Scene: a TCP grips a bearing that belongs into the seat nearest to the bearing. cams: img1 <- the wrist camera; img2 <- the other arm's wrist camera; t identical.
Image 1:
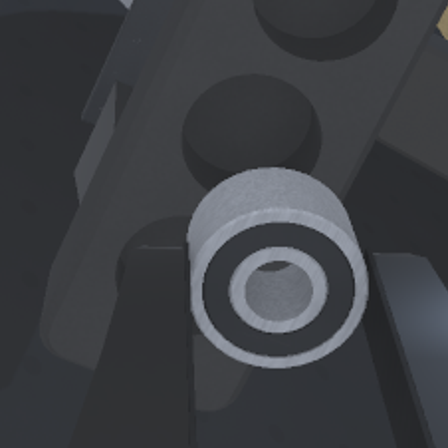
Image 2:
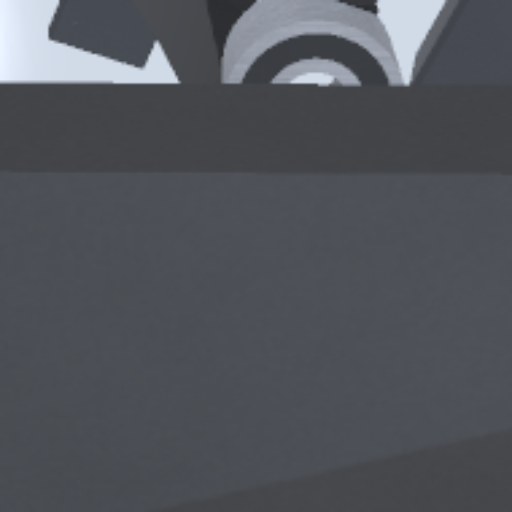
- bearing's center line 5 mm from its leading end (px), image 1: (274, 267)
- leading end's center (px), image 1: (269, 243)
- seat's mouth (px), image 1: (251, 140)
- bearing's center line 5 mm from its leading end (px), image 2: (311, 82)
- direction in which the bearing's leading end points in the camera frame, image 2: [0.01, 0.34, -0.94]

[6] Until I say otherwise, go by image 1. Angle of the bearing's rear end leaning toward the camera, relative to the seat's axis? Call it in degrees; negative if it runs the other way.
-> 0

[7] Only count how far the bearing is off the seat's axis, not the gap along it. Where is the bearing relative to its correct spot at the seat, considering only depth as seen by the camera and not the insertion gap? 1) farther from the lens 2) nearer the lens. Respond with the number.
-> 1

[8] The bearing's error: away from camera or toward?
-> Away from the camera.
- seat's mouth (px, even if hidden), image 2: (355, 239)
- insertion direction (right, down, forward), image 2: [0.01, 0.35, -0.94]
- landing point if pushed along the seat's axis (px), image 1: (251, 152)
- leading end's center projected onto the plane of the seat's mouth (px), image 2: (336, 232)
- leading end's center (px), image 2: (314, 103)
